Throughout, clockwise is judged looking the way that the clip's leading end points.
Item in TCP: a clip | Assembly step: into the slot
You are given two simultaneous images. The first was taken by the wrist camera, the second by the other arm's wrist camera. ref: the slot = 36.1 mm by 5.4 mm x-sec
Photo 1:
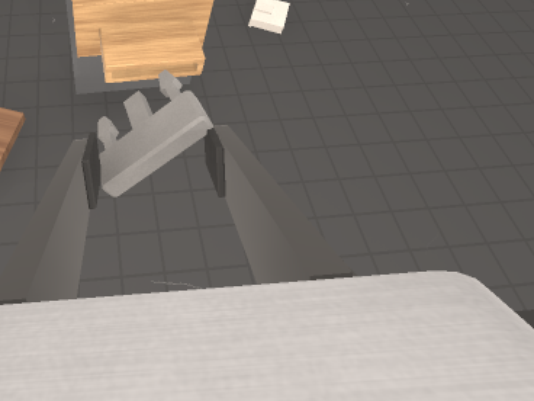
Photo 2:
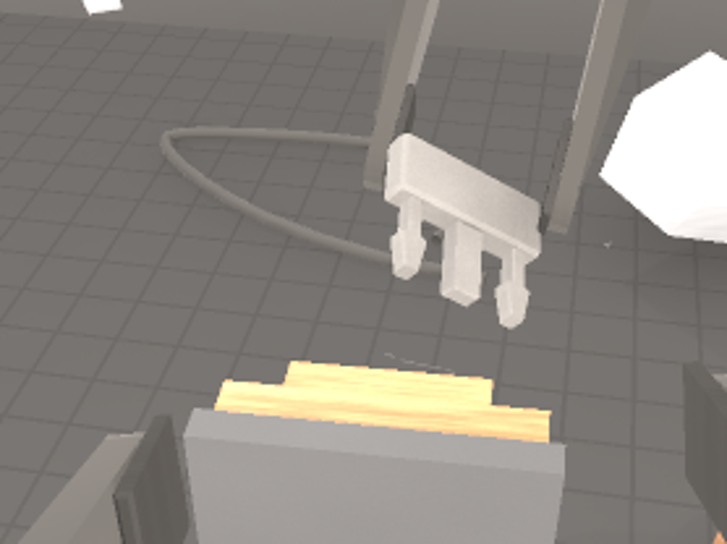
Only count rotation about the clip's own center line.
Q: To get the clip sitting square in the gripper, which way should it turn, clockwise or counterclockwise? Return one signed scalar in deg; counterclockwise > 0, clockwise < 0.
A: -31
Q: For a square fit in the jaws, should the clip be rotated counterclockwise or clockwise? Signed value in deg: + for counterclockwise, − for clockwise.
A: -31
